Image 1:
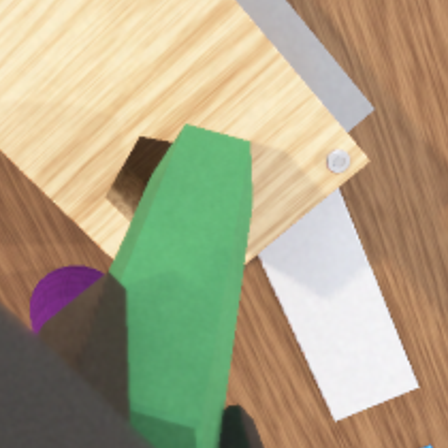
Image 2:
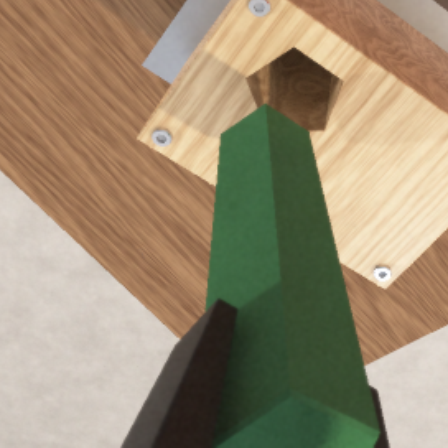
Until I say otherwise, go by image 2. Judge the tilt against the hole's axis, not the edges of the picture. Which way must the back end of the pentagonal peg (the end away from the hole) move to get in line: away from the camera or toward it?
Away from the camera

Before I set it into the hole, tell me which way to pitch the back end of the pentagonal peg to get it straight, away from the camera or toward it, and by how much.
Away from the camera by 9°

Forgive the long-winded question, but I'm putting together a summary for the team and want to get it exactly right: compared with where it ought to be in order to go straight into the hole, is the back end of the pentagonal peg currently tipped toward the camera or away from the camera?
Toward

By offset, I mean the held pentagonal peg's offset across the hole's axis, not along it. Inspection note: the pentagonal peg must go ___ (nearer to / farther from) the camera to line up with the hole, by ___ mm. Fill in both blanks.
Nearer to, 10.3 mm

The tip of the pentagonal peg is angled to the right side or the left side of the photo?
It is angled to the left side.

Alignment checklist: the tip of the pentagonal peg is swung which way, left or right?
left

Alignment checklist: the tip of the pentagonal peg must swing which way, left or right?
right

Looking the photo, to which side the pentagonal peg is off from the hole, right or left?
Left

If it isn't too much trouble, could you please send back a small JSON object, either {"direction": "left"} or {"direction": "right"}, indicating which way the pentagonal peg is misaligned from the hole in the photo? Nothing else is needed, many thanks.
{"direction": "left"}

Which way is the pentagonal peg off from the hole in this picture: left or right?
left
